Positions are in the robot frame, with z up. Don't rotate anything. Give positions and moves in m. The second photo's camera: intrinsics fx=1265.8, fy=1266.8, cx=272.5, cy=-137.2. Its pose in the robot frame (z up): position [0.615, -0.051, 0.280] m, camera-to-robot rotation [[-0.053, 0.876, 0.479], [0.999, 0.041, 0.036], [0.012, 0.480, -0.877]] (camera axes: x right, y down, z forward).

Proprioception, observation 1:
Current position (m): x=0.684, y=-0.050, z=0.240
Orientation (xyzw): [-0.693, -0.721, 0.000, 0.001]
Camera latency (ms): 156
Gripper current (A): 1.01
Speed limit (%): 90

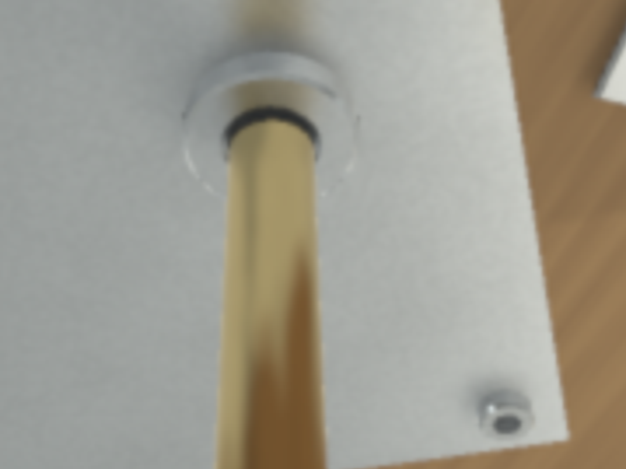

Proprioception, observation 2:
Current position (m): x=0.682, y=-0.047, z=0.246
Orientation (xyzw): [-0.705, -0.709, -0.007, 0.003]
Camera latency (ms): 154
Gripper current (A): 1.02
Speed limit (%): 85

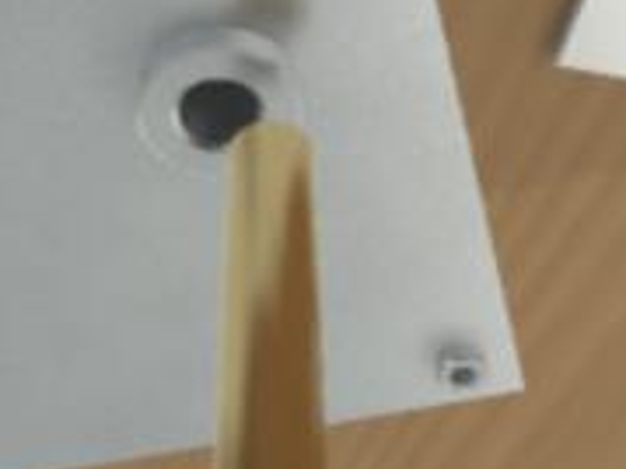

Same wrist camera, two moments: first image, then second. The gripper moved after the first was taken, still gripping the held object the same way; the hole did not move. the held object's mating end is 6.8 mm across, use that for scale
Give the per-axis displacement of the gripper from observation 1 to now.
x=-0.002, y=0.003, z=0.006
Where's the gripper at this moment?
x=0.682, y=-0.047, z=0.246
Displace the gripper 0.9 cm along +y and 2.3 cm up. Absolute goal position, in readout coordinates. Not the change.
x=0.682, y=-0.038, z=0.269
